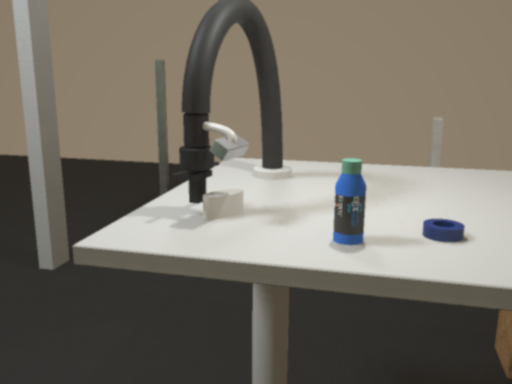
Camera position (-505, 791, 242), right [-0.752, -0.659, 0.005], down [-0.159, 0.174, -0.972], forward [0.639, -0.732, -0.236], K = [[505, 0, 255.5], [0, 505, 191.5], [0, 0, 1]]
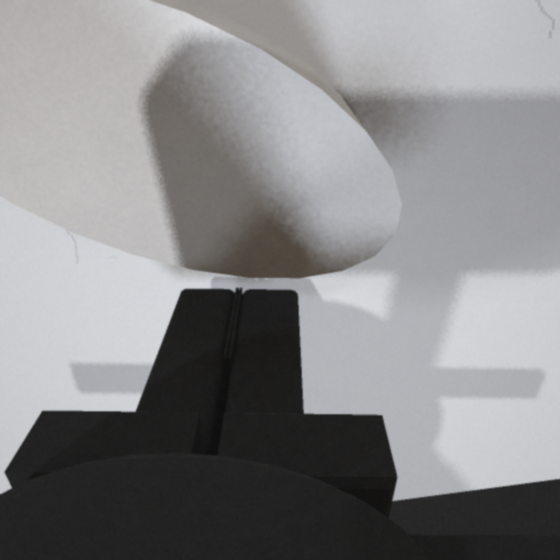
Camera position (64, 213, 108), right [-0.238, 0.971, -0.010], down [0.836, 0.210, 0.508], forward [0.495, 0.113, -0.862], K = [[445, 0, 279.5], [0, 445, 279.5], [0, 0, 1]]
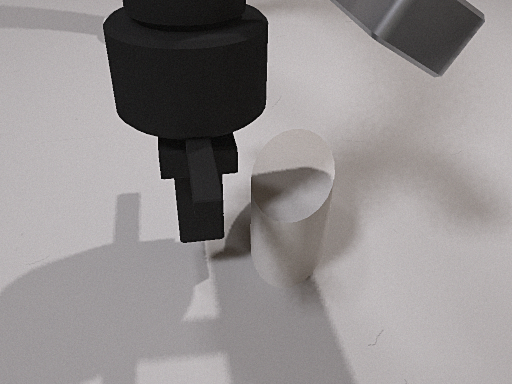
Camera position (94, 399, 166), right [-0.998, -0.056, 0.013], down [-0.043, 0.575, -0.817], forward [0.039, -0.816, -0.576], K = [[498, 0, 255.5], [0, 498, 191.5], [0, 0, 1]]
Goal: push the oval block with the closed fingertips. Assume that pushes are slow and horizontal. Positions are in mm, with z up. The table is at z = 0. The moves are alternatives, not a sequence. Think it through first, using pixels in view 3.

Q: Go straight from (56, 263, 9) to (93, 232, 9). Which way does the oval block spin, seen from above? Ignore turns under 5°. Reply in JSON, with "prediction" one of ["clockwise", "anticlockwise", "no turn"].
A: Center of mass: (291, 201)
Path: (364, 319) to (274, 262)
Looking along the push, its line passes 30 mm left of the center of mass.
Pushing on the left turns it clockwise.
Answer: {"prediction": "clockwise"}

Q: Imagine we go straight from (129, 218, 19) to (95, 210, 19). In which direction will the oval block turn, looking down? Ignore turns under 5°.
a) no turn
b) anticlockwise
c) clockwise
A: Center of mass: (291, 201)
Path: (200, 222) to (272, 215)
Looking along the push, its line passes 10 mm right of the center of mass.
Pushing on the right turns it counterclockwise.
Answer: b

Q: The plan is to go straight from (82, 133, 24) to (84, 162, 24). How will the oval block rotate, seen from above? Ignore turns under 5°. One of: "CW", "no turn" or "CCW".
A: Center of mass: (291, 201)
Path: (297, 131) to (294, 155)
Looking along the push, its line passes 1 mm right of the center of mass.
That leaves almost no lever to turn it.
Answer: no turn

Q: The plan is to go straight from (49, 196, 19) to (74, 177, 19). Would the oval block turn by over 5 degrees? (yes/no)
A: Center of mass: (291, 201)
Path: (364, 202) to (313, 179)
Looking along the push, its line passes 24 mm right of the center of mass.
Pushing on the right turns it counterclockwise.
Answer: yes

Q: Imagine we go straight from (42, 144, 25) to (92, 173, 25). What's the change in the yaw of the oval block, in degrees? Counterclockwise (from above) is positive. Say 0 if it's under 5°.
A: Center of mass: (291, 201)
Path: (367, 141) to (279, 164)
Looking along the push, its line passes 25 mm right of the center of mass.
Pushing on the right turns it counterclockwise.
Answer: 29

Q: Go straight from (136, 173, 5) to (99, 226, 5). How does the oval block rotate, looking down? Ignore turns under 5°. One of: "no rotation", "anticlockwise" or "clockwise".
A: Center of mass: (291, 201)
Path: (200, 191) to (262, 259)
Looking along the push, its line passes 27 mm right of the center of mass.
Pushing on the right turns it counterclockwise.
Answer: anticlockwise
